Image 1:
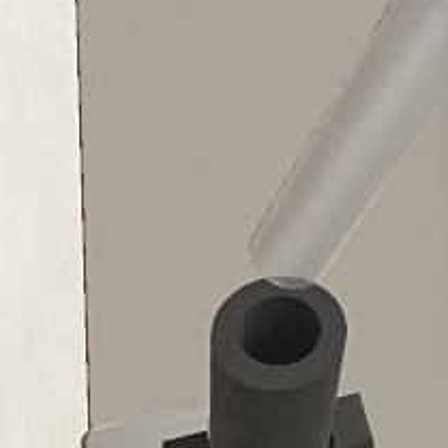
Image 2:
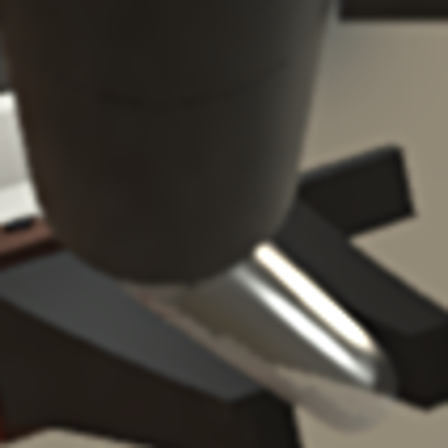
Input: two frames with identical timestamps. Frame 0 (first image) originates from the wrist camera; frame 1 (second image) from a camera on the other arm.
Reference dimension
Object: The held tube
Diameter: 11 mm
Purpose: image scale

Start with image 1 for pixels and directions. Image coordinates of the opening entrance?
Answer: (280, 329)
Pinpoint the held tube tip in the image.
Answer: (286, 258)
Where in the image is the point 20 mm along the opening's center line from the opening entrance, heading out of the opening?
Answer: (288, 239)
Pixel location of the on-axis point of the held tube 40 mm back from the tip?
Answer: (422, 40)
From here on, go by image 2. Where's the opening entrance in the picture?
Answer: (163, 159)
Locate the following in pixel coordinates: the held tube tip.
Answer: (163, 236)
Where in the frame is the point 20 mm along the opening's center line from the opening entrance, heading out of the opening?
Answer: (164, 251)
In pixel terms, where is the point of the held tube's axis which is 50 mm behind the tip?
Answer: (315, 357)
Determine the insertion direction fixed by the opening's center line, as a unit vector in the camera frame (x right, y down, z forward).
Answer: [0.00, -0.32, -0.95]
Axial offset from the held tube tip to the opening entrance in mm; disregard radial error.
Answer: 16 mm
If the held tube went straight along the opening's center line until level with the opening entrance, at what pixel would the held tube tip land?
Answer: (162, 160)
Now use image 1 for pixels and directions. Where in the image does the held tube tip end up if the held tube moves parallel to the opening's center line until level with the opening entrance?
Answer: (279, 329)
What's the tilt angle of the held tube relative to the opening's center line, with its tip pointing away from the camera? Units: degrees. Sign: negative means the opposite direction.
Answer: -2
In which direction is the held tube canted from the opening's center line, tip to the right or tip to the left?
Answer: left
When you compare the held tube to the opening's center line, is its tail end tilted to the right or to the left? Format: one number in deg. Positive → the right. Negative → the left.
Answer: 19
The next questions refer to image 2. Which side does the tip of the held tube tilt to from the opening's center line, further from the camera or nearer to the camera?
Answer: nearer
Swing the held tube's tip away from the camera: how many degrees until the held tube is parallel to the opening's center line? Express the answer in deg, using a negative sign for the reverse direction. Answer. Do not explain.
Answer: 3
